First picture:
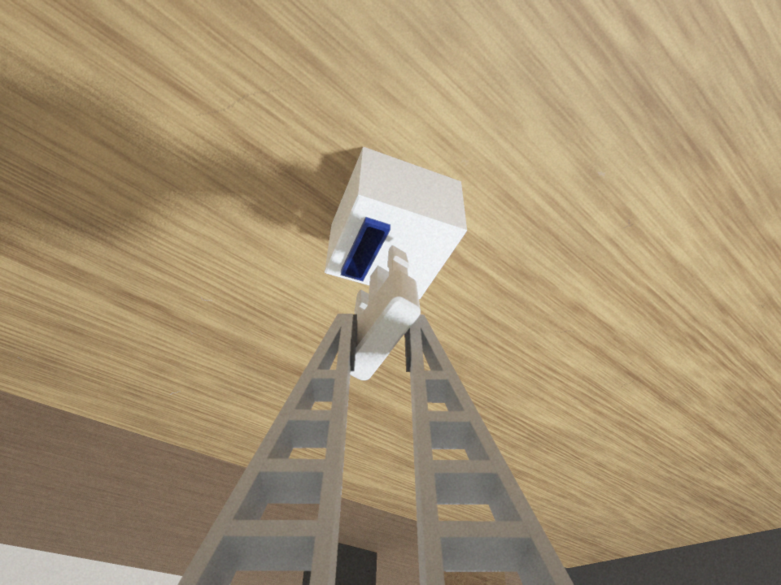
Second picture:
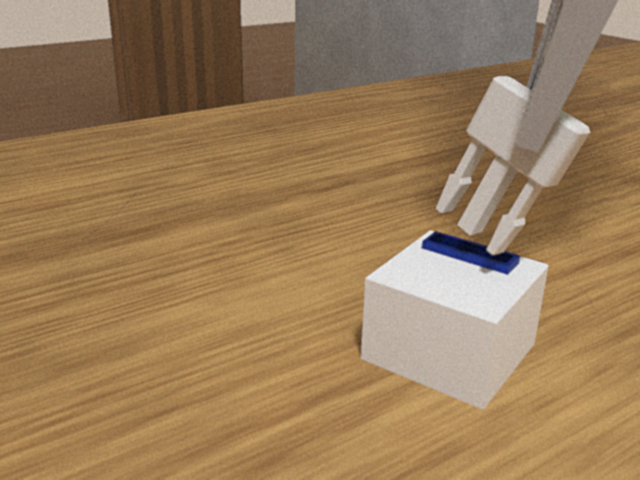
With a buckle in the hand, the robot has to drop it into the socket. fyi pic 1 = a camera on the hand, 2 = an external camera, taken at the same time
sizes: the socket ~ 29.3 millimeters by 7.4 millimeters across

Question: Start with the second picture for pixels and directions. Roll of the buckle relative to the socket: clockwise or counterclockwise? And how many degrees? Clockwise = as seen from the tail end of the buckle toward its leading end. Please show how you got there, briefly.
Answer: Across its leading end, its midline runs from (441, 206) to (498, 253)
Matched to the socket, that would run from (437, 208) to (502, 251)
So it's rolled about 11° clockwise
Final answer: Clockwise, 11°

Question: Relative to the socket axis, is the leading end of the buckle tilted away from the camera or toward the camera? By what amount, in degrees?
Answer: Away, 2°

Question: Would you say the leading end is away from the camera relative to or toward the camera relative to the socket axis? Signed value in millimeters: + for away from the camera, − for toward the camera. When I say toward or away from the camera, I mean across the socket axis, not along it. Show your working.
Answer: The second picture: leading end at (469, 229), socket at (470, 247)
The first picture: leading end at (381, 274), socket at (364, 253)
Let g be the gap along the axis, d the offset away from the second picture's camera, and s the offset to the right in the second picture
s ≈ -1.2 mm
In the second picture it looks 6.0 mm out along the axis: 0.9 g + 0.44 d = 6.0
In the first picture it looks 7.4 mm across the axis (right is positive): -1.0 d - 0.09 s = 7.4
Solving: g = 10.2 mm, d = -7.3 mm
Final answer: -7.3

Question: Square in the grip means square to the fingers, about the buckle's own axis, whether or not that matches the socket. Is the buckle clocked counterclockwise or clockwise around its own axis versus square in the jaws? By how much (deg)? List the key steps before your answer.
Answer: Across its leading end, its midline runs from (441, 206) to (498, 253)
Square in the fingers, that would run from (433, 212) to (504, 246)
So it's rolled about 32° clockwise
Final answer: Clockwise, 32°

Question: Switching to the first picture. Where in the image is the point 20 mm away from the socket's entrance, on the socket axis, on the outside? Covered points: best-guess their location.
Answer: (361, 290)

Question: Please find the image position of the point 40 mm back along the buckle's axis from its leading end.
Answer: (380, 328)

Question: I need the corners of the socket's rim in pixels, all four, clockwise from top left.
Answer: (367, 225), (385, 231), (361, 278), (344, 274)

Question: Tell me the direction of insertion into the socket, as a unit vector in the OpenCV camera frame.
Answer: [0.02, -0.75, 0.66]

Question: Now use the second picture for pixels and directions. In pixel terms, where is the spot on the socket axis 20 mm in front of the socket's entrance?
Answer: (477, 194)

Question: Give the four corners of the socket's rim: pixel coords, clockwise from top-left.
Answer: (427, 240), (437, 233), (514, 255), (506, 263)

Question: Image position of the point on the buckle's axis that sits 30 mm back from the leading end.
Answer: (513, 152)

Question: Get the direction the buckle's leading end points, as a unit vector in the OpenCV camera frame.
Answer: [-0.35, 0.79, 0.51]

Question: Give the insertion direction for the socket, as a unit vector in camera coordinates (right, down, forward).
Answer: [-0.02, 0.90, 0.44]

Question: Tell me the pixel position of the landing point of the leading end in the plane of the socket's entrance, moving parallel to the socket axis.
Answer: (465, 256)

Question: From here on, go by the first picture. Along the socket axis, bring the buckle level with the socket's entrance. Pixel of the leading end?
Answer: (382, 256)
